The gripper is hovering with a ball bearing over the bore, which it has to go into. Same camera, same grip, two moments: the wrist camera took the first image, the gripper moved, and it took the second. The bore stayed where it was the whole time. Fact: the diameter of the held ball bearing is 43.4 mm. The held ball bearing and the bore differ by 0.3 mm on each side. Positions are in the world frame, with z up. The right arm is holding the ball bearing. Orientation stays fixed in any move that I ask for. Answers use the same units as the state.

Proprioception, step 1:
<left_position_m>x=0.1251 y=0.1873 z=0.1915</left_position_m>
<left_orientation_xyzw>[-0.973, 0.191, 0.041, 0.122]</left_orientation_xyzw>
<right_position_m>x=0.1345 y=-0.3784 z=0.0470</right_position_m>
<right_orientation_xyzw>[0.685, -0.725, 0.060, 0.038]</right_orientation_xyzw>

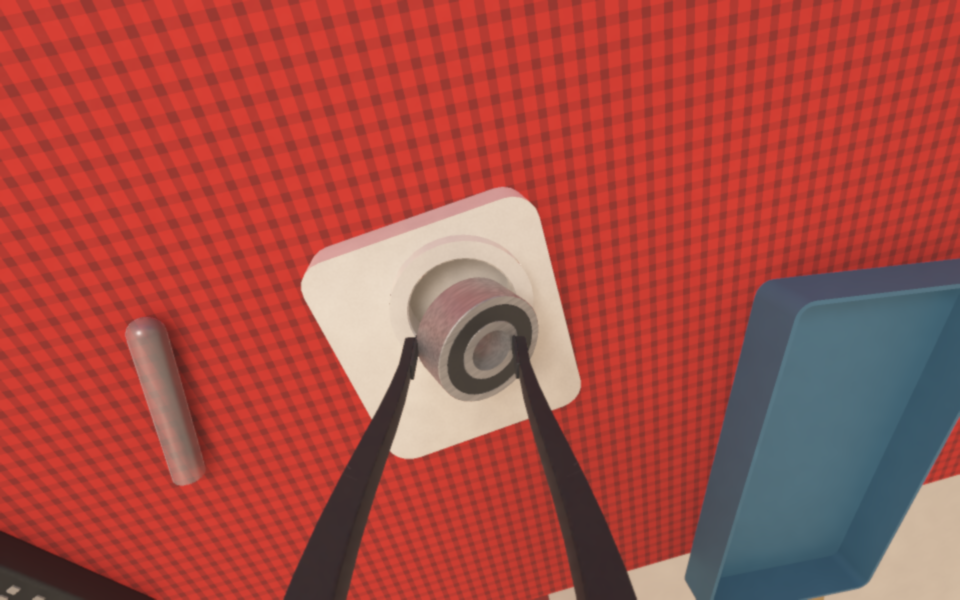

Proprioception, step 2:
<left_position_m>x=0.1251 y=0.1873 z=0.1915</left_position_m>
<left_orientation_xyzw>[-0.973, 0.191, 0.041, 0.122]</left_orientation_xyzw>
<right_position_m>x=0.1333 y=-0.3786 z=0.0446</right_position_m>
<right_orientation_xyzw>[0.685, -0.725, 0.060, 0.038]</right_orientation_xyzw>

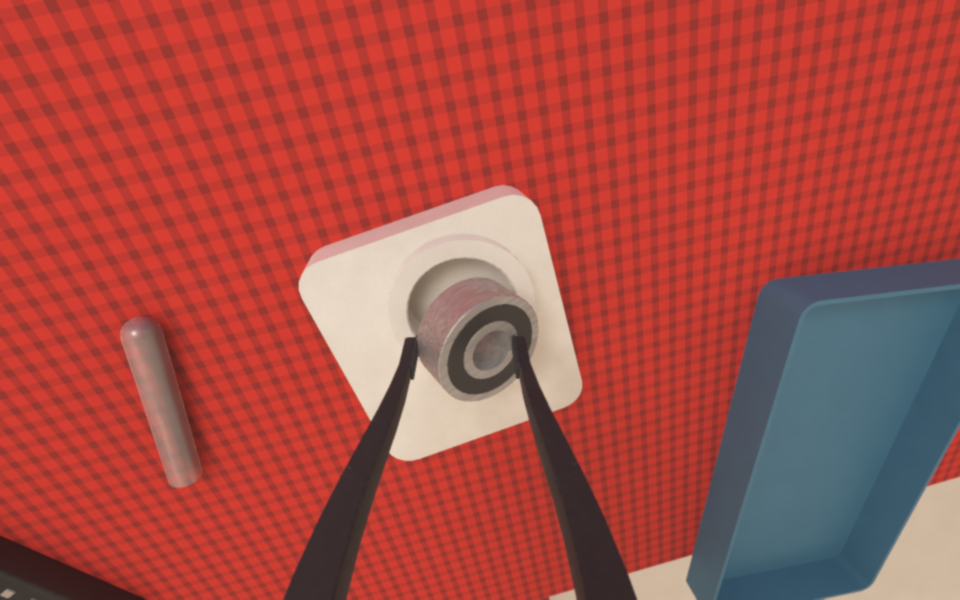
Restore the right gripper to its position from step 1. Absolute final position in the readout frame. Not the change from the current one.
x=0.1345 y=-0.3784 z=0.0470
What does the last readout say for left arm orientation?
[-0.973, 0.191, 0.041, 0.122]
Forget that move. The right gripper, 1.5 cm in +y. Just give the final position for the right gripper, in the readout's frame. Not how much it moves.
x=0.1333 y=-0.3636 z=0.0446
